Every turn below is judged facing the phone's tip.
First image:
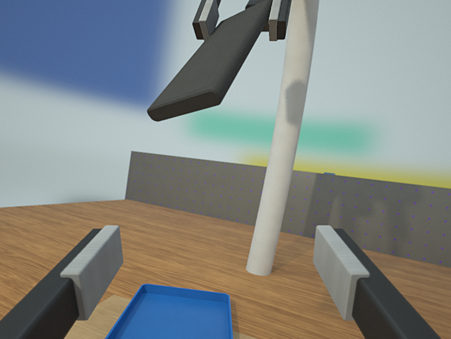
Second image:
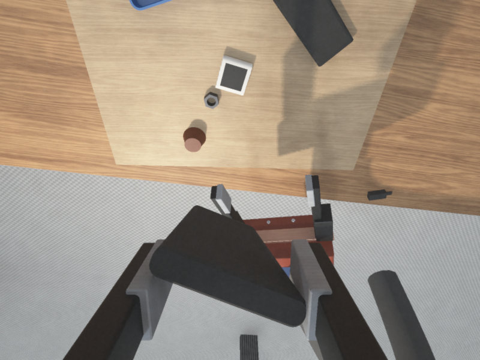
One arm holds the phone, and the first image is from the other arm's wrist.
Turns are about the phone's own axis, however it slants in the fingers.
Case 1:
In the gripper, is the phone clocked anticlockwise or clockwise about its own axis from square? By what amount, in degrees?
Anticlockwise, 22.2 degrees
